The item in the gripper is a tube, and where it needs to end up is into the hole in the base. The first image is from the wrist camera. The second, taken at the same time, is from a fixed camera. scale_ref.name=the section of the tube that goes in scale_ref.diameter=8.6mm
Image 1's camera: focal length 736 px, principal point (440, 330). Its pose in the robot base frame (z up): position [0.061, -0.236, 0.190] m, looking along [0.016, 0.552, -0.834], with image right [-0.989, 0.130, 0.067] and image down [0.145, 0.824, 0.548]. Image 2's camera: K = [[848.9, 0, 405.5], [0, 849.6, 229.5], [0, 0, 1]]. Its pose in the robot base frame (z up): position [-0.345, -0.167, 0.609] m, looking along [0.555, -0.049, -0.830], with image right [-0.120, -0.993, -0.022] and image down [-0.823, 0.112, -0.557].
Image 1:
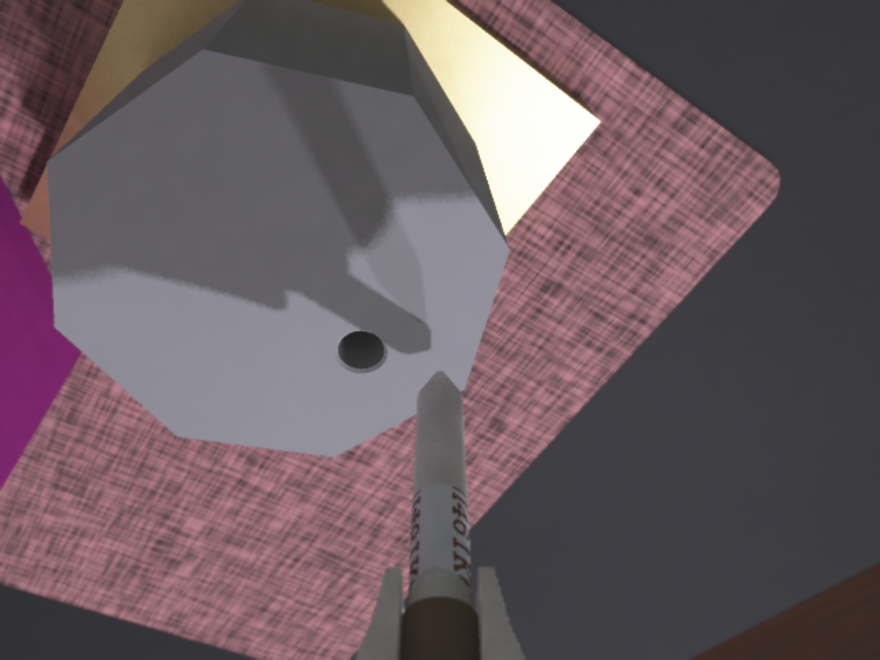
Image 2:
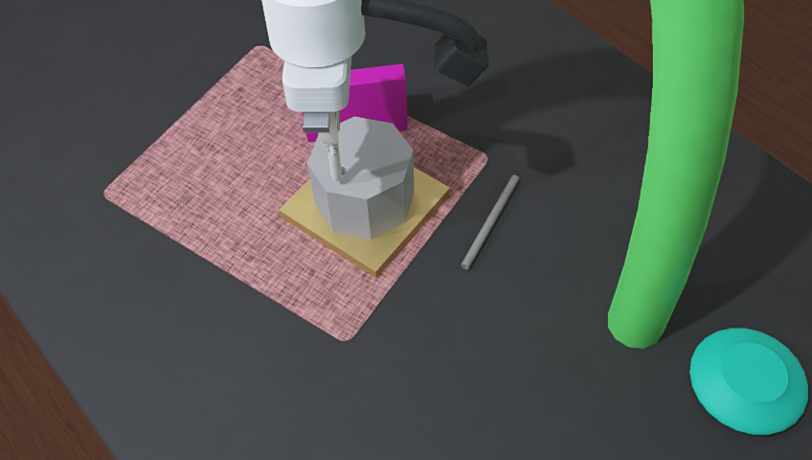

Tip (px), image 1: (439, 375)
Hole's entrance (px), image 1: (361, 352)
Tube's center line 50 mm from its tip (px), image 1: (439, 594)
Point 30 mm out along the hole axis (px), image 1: (357, 456)
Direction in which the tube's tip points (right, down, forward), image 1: [0.00, -0.55, 0.83]
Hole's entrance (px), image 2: (340, 170)
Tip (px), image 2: (337, 180)
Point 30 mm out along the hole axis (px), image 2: (337, 146)
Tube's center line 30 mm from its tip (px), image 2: (333, 154)
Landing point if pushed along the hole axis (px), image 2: (338, 185)
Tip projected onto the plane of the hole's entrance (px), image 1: (437, 354)
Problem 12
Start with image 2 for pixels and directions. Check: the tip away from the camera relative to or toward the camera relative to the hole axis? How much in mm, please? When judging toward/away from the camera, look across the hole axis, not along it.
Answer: Toward, 14.9 mm
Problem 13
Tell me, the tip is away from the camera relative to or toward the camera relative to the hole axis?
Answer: Toward
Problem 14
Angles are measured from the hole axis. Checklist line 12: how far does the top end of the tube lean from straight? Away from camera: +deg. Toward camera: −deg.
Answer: 4°
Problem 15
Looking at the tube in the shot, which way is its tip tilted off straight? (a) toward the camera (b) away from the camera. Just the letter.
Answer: a
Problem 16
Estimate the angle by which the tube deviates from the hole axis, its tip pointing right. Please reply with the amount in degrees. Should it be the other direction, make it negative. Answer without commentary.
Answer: -1
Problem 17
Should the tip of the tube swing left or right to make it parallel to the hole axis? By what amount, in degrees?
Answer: Right, 1°
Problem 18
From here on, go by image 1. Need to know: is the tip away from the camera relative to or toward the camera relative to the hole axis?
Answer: Away
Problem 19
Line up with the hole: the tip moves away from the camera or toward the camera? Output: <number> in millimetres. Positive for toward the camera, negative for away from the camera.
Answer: 1.4
